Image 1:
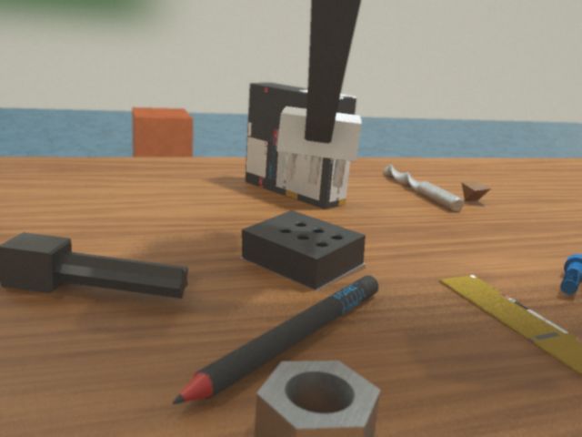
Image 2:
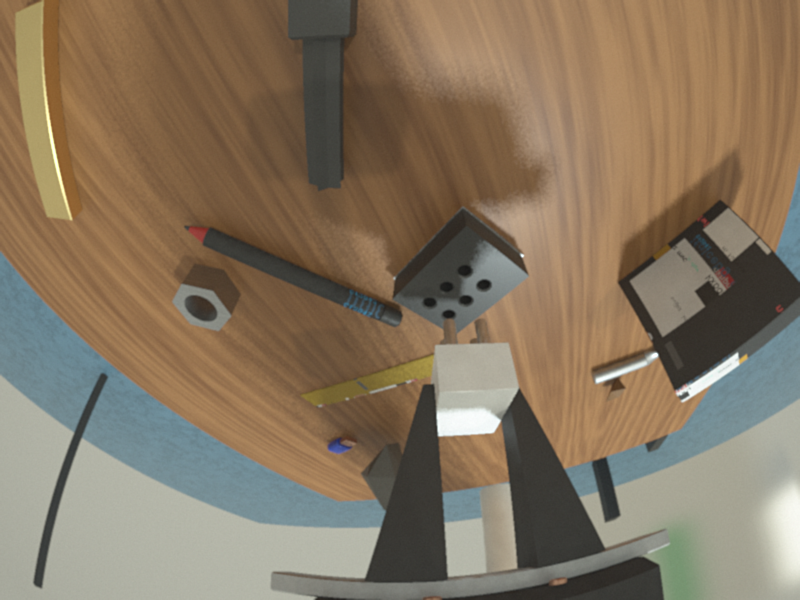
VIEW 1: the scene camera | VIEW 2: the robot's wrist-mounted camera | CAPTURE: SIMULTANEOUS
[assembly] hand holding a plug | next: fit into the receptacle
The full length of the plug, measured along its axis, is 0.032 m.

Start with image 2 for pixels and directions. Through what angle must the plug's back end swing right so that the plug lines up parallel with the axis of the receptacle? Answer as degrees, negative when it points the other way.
-3.3
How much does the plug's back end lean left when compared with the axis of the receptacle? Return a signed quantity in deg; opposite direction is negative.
-3.3
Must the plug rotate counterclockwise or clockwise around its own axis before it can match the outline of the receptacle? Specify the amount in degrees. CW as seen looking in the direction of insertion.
36.9 deg clockwise
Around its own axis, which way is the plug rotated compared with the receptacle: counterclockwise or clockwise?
counterclockwise
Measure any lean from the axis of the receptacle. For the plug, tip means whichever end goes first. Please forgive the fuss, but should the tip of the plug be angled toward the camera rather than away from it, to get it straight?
No
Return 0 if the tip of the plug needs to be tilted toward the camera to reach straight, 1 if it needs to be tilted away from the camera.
1
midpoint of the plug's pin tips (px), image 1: [313, 179]
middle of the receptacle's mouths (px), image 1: [311, 233]
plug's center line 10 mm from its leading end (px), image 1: [316, 160]
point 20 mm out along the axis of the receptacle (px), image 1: [312, 196]
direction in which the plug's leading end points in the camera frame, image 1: [-0.12, 0.94, 0.31]
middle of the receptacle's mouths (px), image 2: [456, 294]
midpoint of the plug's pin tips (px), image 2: [460, 341]
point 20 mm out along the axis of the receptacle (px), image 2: [458, 325]
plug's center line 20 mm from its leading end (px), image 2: [466, 385]
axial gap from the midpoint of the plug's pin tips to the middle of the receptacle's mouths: 29 mm
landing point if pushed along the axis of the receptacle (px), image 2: [456, 295]
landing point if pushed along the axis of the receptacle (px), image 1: [311, 233]
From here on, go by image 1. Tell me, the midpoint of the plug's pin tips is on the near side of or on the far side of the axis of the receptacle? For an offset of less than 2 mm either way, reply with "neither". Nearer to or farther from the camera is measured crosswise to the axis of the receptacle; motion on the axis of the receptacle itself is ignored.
neither
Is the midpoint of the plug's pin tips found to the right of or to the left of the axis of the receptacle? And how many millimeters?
0 mm
